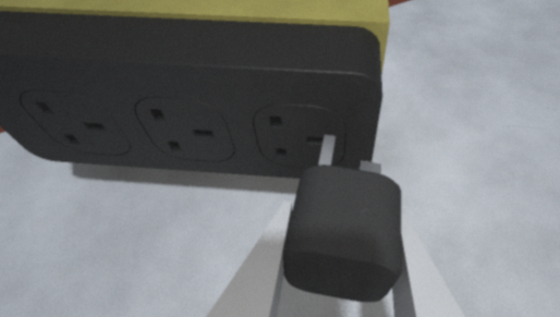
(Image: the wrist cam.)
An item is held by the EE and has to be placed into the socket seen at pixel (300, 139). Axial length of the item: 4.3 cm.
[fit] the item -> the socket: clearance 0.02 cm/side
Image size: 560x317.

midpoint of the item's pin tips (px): (351, 161)
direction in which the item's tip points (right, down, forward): [0.15, -0.69, 0.71]
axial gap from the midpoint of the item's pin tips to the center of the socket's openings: 13 mm
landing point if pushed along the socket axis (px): (352, 134)

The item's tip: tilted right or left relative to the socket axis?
right

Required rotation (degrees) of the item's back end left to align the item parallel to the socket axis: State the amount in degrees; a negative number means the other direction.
-4

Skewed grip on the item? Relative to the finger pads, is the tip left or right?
right

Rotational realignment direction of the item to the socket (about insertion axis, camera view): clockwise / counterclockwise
counterclockwise

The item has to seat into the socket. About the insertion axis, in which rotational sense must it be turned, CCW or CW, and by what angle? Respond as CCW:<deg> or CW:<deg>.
CCW:4

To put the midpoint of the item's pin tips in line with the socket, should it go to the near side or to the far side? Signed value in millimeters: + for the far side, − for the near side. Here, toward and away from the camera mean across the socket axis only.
7
